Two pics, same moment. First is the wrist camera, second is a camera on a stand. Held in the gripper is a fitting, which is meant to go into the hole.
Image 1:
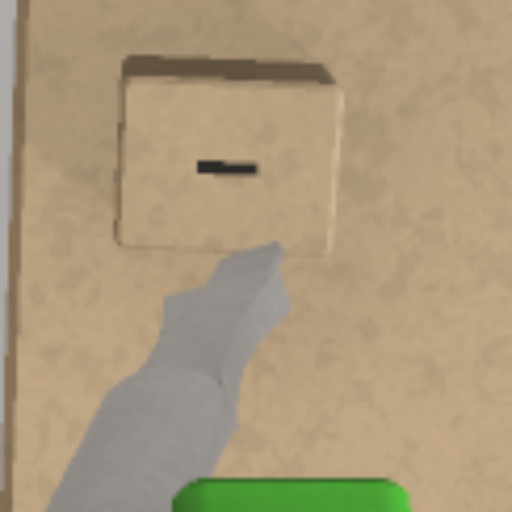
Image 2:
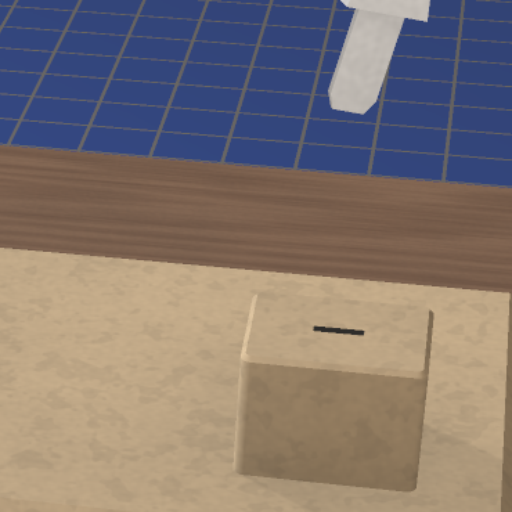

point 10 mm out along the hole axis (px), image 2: [348, 221]
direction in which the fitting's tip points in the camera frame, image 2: [-0.23, 0.88, 0.42]
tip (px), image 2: [347, 110]
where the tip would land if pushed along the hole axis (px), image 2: [329, 321]
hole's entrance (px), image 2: [338, 330]
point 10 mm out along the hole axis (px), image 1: [235, 196]
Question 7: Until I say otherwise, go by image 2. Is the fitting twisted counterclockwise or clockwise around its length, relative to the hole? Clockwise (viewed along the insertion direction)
counterclockwise
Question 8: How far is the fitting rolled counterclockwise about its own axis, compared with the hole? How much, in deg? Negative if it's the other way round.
21.9
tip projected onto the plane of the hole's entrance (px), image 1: [239, 190]
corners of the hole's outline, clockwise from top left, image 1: [197, 160], [258, 163], [258, 176], [197, 173]
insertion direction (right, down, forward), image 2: [0.02, 0.86, 0.51]
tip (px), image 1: [255, 251]
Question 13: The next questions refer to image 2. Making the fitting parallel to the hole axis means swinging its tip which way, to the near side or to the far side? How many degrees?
8.0 degrees to the far side
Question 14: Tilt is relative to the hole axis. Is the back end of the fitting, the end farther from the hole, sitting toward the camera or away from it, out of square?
Away from it
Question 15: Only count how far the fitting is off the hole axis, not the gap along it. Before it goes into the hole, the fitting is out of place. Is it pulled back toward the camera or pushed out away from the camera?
Pushed out
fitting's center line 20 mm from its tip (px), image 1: [184, 384]
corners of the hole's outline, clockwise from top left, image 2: [313, 325], [364, 330], [363, 335], [312, 331]
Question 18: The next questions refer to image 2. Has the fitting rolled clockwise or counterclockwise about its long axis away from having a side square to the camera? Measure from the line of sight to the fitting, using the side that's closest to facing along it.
counterclockwise
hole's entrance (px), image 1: [227, 168]
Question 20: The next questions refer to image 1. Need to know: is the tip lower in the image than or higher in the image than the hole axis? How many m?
0.0015 m lower
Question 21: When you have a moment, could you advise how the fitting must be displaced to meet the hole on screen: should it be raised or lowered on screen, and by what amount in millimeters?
Raised, 1.5 mm
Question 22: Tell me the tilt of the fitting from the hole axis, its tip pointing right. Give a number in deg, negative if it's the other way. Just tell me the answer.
13.3
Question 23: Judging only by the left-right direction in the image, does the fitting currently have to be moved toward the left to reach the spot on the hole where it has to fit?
Yes
